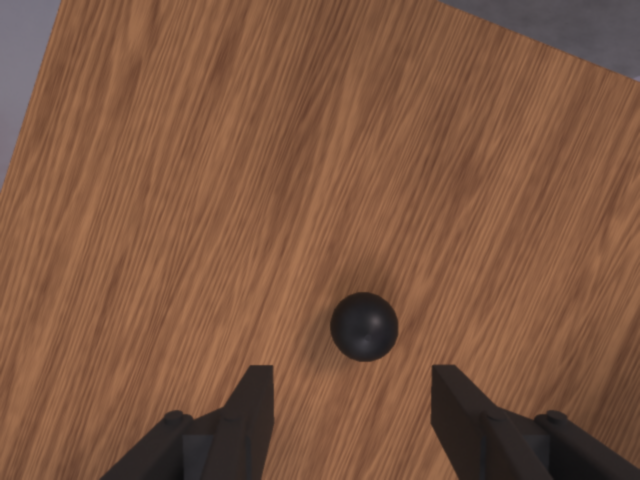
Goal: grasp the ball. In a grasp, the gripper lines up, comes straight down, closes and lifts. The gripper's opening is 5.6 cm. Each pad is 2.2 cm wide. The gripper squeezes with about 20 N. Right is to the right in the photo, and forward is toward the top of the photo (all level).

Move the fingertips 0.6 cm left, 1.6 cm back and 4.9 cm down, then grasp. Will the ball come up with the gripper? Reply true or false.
false

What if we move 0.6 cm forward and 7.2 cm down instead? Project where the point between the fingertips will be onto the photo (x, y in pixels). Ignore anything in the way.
(342, 320)

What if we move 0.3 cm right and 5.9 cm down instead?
(349, 339)
